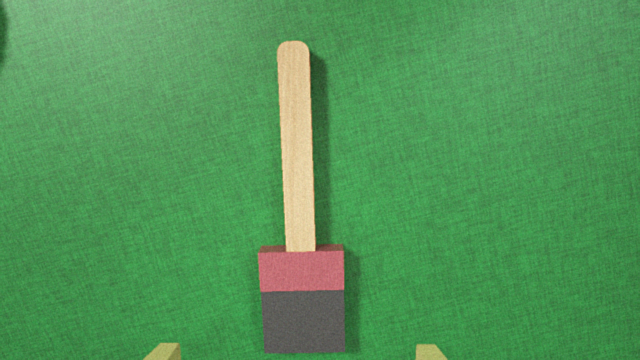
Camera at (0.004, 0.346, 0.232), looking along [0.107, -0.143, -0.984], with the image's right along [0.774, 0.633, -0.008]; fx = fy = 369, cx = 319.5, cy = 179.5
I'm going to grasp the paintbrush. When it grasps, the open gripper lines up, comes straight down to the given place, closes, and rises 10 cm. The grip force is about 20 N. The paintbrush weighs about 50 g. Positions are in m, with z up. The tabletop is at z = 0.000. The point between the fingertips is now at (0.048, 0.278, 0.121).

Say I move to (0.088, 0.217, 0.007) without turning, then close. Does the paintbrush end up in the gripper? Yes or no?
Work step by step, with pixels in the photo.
Open fingertips: (240, 342) and (356, 343)
Their height above the table: 0.007 m
Way in: clear.
The fingers overlap it by 0.005 m from their tips.
Width at the pads: 0.053 m
Once gripped, the pads press on it head-on.
Weight: about 50 g
Center of mass: (301, 243), 0.071 m horizontally from the middle of where it's gripped
The pads can hold that.
Answer: Yes

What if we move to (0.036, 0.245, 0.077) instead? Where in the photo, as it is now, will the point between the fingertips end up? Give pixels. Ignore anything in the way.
(237, 328)

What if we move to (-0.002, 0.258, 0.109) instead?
(155, 294)

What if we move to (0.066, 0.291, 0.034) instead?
(346, 258)
